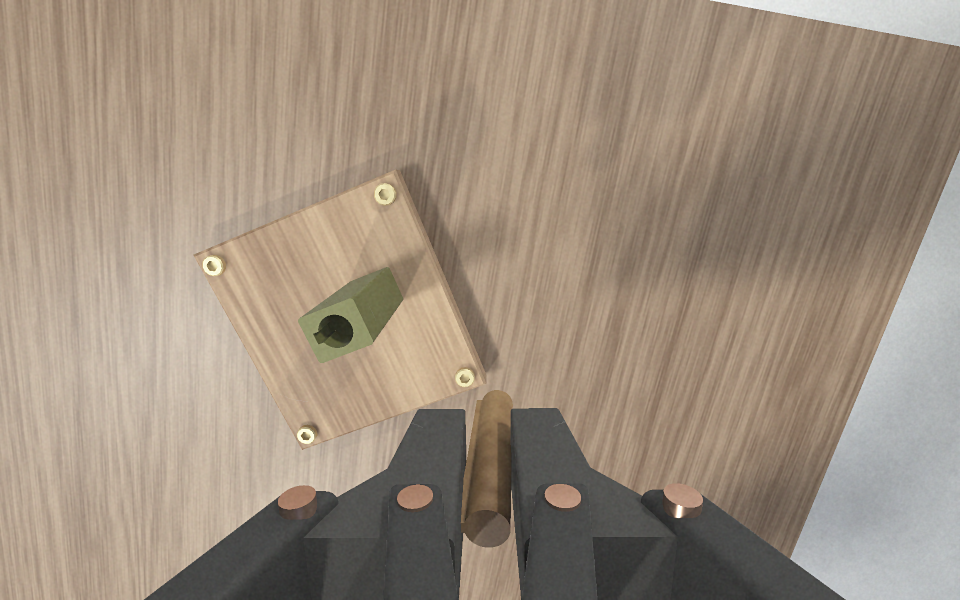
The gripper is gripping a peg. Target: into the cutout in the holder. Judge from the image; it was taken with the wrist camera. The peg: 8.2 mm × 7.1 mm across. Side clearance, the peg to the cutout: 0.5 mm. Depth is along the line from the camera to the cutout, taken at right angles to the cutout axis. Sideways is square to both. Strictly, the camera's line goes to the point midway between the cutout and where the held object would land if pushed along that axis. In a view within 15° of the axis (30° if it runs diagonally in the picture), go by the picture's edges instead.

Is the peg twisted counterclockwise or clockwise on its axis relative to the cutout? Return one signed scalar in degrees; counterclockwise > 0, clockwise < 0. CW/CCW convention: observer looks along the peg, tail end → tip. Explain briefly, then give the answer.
Across its tip, its midline runs from [479, 403] to [515, 404]
Matched to the cutout, that would run from [480, 409] to [514, 398]
So it's rolled about 21° clockwise
=> -21
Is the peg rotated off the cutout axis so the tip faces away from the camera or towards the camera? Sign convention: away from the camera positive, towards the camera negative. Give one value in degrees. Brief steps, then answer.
Tip at [497, 403]
30 mm back along its center line: [489, 498]
If it were straight, that would be at [502, 491]
The difference has a component of 10.9 px away from the camera
At about 5.34 px/mm, that's 10.9 / 5.34 = 2.0 mm
Its tail end leans asin(2.0 / 30) = 4° that way, so its tip points towards the camera
=> -4
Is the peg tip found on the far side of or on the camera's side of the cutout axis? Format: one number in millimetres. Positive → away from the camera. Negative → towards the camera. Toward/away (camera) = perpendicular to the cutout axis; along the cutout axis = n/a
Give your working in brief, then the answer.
Tip at [497, 403], cutout at [335, 331]
Gap along the axis ≈ 4.1 mm
Pushed straight in, it lands at [496, 395]
Its miss has a component of 6.2 px away from the camera
Scale that way ≈ 3.97 px/mm
Offset = 6.2 / 3.97 = 1.6 mm
=> 1.6
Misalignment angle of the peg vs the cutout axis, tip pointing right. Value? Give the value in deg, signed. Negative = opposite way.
3
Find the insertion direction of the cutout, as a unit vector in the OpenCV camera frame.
[0.01, -0.25, 0.97]
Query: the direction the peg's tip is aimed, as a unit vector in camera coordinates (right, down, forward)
[0.08, -0.30, 0.95]
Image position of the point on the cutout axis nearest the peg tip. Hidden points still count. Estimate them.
[329, 337]
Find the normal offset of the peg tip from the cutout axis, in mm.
40.4
